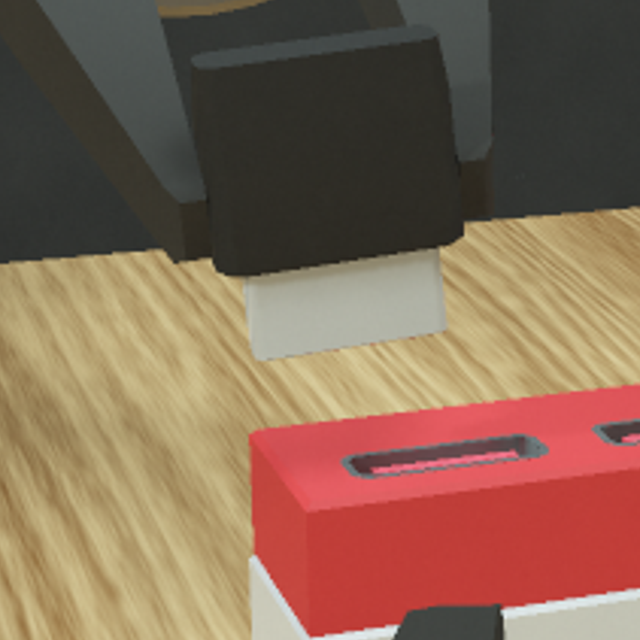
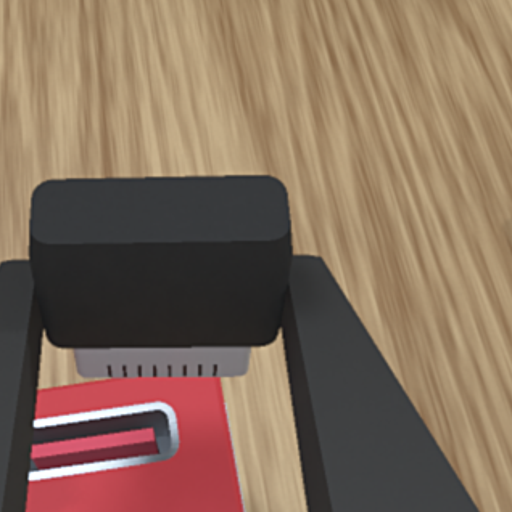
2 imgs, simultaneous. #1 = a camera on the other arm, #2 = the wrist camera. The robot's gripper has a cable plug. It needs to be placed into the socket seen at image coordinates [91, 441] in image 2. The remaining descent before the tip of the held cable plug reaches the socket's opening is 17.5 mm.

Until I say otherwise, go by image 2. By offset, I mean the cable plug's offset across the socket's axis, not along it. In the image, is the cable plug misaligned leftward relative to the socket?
No

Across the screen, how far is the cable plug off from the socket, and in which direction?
13.2 mm to the right

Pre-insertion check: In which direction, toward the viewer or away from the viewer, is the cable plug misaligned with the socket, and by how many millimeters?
Away from the viewer, 0.9 mm

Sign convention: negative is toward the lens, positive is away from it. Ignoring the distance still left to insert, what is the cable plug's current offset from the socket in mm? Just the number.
0.9

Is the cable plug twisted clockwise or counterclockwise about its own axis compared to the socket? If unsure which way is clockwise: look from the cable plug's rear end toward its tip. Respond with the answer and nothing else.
Clockwise

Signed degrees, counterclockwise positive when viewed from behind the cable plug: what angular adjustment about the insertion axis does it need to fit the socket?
+6

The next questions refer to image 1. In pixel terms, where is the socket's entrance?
x=445, y=456

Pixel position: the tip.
x=349, y=339

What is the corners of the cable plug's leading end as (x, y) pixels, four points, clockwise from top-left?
x=249, y=346, x=439, y=316, x=449, y=332, x=256, y=363

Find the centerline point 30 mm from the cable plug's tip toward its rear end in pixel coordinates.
x=320, y=93

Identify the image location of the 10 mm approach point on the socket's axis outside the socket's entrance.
x=444, y=379

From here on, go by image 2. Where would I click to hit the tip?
x=161, y=356

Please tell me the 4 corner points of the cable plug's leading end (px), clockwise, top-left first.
x=77, y=336, x=246, y=334, x=249, y=377, x=76, y=378

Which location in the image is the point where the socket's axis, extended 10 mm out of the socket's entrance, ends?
x=80, y=415

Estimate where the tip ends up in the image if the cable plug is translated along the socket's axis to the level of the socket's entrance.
x=173, y=406

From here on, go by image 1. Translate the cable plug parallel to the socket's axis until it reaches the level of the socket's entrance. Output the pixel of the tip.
x=353, y=478

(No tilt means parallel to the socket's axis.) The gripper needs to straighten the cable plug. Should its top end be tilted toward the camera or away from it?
away

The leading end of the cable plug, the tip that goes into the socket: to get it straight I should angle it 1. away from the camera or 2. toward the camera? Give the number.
2

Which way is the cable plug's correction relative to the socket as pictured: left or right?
Right

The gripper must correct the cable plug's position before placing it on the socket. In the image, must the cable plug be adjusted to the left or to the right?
To the right
